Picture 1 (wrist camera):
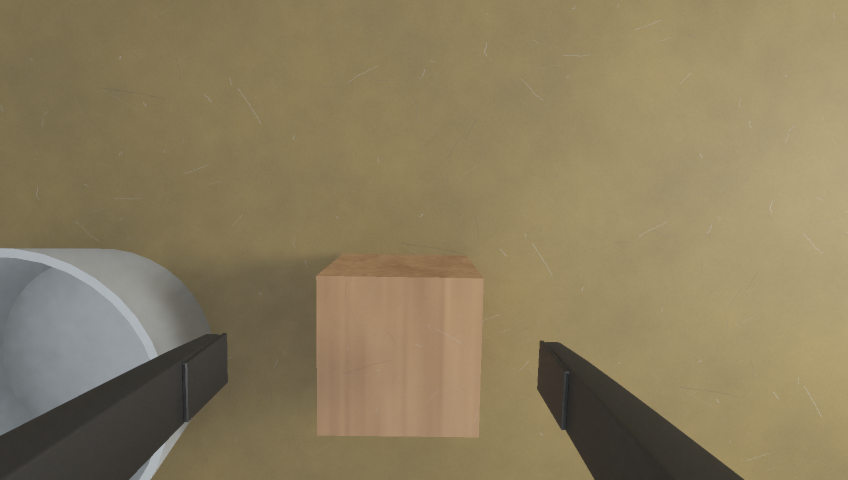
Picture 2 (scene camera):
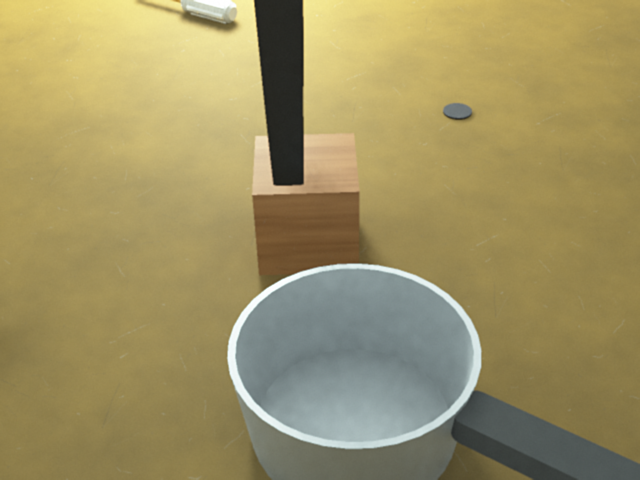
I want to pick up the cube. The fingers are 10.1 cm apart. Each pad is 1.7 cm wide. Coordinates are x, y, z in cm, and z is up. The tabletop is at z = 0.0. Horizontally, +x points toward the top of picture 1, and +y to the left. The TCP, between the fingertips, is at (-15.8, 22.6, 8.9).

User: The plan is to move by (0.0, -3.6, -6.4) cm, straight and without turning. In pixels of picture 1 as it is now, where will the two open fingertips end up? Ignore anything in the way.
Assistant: (362, 309) and (580, 314)

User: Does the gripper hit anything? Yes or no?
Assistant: Yes
